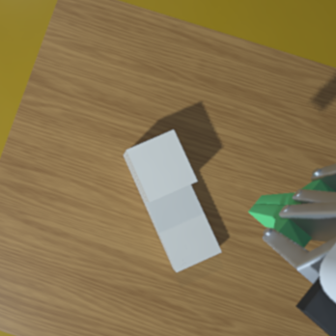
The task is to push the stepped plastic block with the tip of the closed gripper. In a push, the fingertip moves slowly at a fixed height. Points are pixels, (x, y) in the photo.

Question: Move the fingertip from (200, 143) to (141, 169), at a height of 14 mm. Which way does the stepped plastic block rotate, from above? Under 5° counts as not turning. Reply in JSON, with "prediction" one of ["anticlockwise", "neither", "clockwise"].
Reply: {"prediction": "anticlockwise"}
